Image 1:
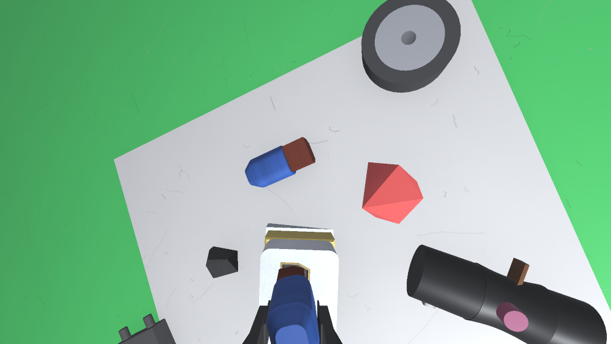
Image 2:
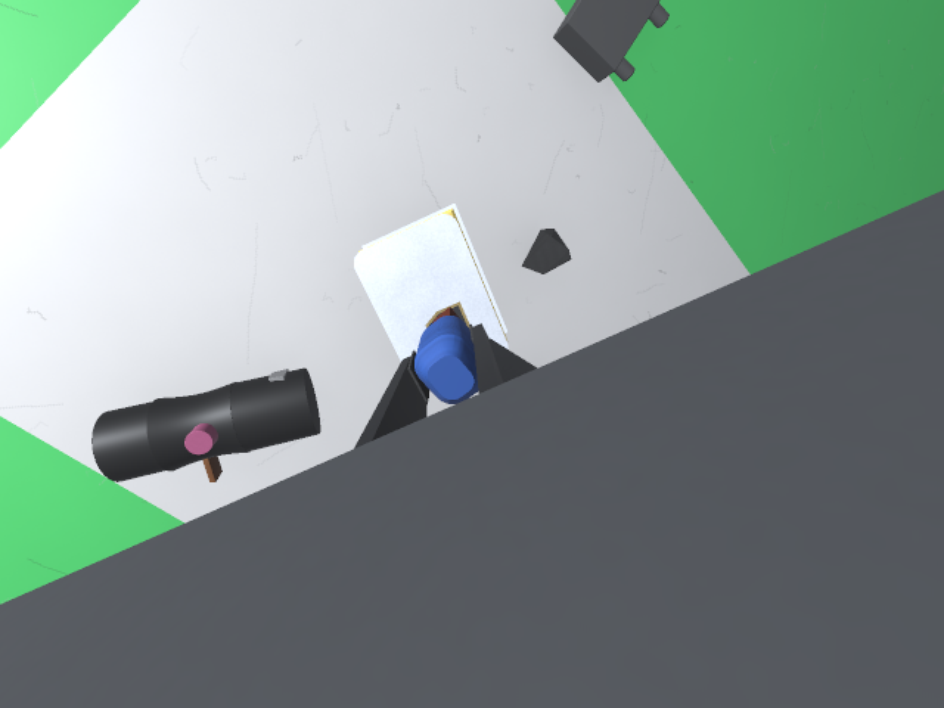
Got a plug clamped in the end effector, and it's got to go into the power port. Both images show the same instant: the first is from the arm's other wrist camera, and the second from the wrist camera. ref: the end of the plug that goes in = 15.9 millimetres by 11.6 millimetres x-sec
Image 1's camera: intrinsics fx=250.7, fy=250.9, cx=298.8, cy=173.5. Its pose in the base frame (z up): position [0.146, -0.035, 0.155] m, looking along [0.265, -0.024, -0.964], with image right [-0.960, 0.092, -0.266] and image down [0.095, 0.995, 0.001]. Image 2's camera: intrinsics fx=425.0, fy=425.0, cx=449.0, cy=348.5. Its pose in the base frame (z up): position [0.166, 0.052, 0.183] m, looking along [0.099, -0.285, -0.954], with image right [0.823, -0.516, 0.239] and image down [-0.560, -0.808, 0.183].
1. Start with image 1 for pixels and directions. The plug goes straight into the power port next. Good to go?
No. Twist the plug 16° clockwise, as seen from its rear end. Then guide it straight in.
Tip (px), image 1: (294, 282)
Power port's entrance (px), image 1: (294, 282)
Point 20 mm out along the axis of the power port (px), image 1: (293, 304)
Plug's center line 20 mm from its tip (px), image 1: (293, 304)
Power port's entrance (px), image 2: (451, 333)
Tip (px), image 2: (451, 333)
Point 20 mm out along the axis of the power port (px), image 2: (451, 351)
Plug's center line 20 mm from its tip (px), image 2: (451, 351)
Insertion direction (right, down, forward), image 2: [0.01, -0.30, 0.95]
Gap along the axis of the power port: 0 mm
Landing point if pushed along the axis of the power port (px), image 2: (451, 333)
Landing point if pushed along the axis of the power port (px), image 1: (294, 282)
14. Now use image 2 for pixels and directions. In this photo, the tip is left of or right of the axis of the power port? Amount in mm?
0 mm
